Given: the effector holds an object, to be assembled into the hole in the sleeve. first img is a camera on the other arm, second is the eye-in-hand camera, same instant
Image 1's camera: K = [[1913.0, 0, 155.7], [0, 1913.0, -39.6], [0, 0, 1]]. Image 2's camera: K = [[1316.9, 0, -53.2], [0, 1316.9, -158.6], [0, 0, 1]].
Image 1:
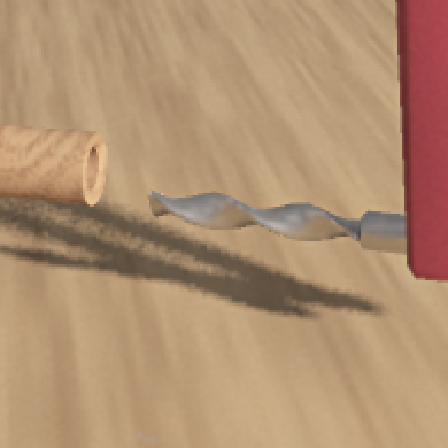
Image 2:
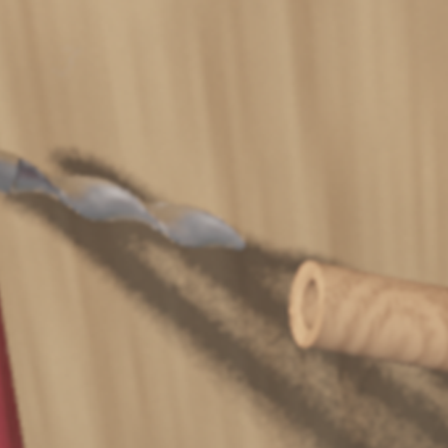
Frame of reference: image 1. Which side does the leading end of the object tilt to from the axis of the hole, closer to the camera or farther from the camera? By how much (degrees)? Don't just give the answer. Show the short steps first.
If it were straight, the object would be seen about 73° from end-on
It's seen about 66° from end-on
Its rear end leans 73 - 66 = 7° closer to the camera, so its leading end points farther from the camera
Answer: farther, 7°
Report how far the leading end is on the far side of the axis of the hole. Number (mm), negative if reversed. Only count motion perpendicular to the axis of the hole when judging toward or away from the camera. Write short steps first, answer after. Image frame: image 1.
Image 1: leading end at (153, 203), hole at (94, 168)
Image 2: leading end at (237, 240), hole at (307, 303)
Let g be the gap along the axis, d the offset away from image 1's camera, and s the offset downward in image 1
s ≈ 4.4 mm
In image 1 it looks 9.2 mm out along the axis: 0.94 g + 0.33 d = 9.2
In image 2 it looks -6.5 mm across the axis (down is positive): 0.55 d - 0.84 s = -6.5
Solving: g = 11.6 mm, d = -5.1 mm
Answer: -5.1
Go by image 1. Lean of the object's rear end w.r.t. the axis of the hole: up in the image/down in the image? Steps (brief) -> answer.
Leading end at (153, 203)
30 mm back along its center line: (344, 227)
If it were straight, that would be at (351, 221)
The difference has a component of 5.8 px down in the image
At about 7.04 px/mm, that's 5.8 / 7.04 = 0.8 mm
Its rear end leans asin(0.8 / 30) = 2° that way, so its leading end points up in the image
Answer: down
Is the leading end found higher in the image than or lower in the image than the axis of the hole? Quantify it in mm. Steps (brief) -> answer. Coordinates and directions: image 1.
Leading end at (153, 203), hole at (94, 168)
Gap along the axis ≈ 11.6 mm
Pushed straight in, it lands at (80, 196)
Its miss has a component of 29.0 px down in the image
Scale that way ≈ 6.61 px/mm
Offset = 29.0 / 6.61 = 4.4 mm
Answer: lower, 4.4 mm
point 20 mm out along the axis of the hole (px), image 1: (219, 179)
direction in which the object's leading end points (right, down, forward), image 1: [-0.91, -0.06, 0.42]
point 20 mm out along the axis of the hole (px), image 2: (167, 278)
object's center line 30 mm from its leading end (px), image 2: (33, 180)
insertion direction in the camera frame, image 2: [0.97, 0.21, 0.09]
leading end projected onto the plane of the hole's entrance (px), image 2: (317, 255)
